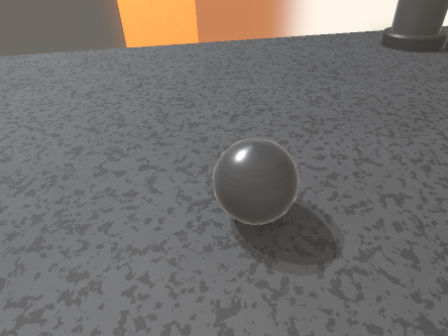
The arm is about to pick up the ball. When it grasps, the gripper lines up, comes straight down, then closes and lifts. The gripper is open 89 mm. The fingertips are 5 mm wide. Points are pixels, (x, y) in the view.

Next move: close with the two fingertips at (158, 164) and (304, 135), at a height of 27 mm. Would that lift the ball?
No
